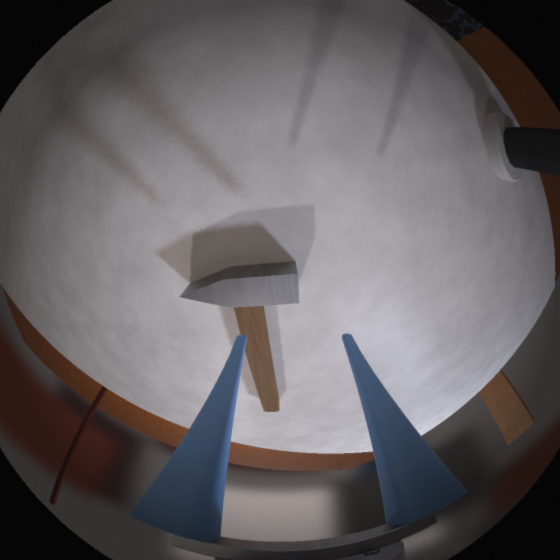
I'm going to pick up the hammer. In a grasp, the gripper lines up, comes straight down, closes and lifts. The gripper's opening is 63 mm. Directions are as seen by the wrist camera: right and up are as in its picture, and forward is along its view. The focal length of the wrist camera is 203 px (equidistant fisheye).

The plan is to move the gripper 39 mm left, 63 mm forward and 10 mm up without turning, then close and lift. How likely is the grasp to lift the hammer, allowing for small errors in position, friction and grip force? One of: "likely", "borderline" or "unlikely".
likely

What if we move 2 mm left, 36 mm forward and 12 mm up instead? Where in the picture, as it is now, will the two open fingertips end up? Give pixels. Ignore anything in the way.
[250, 311] and [327, 311]

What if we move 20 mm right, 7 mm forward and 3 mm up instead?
[277, 331] and [365, 328]

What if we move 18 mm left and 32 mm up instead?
[218, 288] and [316, 288]

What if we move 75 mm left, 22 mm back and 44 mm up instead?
[129, 270] and [217, 268]

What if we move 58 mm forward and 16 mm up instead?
[256, 303] and [324, 303]

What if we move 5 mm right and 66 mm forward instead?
[262, 318] and [326, 318]

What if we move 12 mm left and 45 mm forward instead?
[241, 323] and [314, 323]

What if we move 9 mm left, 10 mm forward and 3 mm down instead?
[236, 337] and [325, 337]
